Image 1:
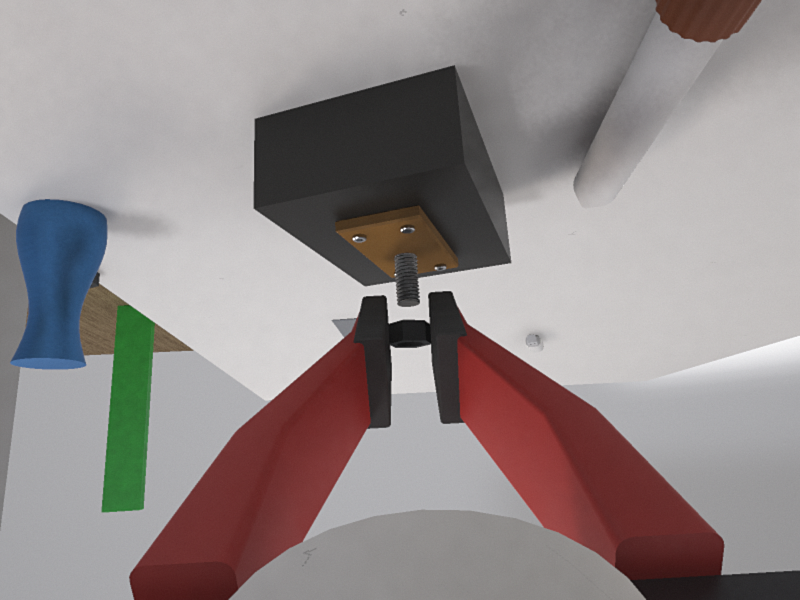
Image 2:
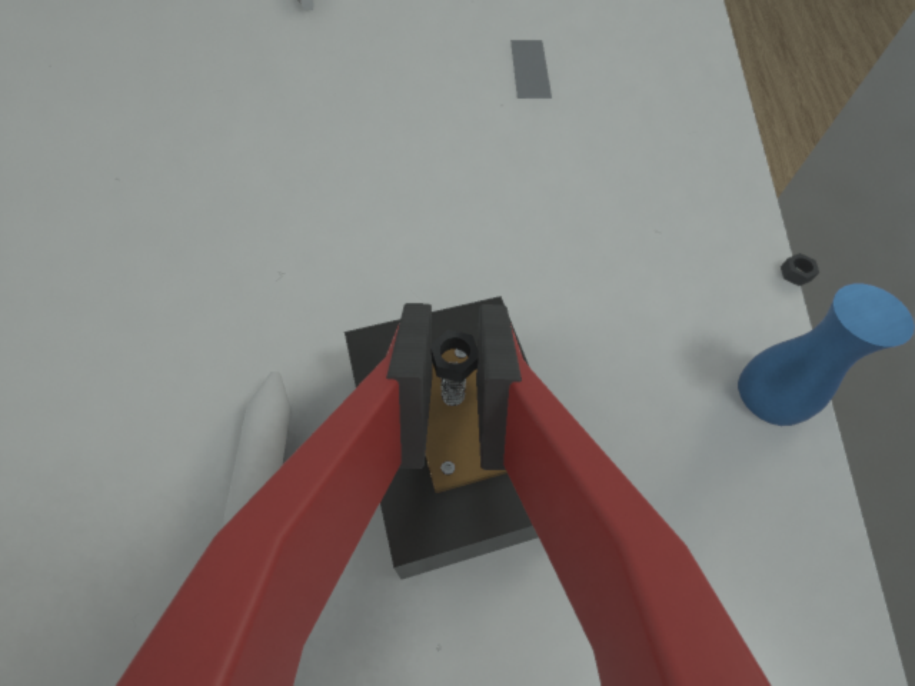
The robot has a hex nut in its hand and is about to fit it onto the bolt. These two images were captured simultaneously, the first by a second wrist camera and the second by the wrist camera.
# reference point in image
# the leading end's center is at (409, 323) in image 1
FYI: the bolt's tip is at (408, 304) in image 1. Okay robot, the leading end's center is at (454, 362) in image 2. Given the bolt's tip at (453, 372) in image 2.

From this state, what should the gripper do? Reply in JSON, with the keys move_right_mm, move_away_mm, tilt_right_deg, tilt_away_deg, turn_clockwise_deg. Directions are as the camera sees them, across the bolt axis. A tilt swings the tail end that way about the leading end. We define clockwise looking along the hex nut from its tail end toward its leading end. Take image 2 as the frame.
{"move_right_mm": -0.2, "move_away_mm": -0.1, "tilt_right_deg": -1, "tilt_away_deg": -1, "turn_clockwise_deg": 0}
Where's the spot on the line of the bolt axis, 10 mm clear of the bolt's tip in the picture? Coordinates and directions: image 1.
(410, 333)
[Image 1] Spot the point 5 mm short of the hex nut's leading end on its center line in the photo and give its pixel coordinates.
(410, 338)
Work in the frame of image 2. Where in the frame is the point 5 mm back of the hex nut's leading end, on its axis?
(454, 353)
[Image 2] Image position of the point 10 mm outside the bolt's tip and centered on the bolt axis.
(453, 356)
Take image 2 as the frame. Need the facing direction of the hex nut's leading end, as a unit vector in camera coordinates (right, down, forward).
[-0.04, 0.52, 0.85]
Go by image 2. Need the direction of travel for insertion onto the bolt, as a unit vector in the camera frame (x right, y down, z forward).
[-0.01, 0.51, 0.86]
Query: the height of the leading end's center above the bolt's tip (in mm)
6.7 mm
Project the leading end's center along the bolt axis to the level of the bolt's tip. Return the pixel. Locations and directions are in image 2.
(454, 372)
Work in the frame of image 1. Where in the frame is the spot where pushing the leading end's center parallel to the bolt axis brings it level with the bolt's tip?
(408, 304)
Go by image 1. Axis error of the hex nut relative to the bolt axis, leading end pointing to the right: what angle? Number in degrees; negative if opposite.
+1
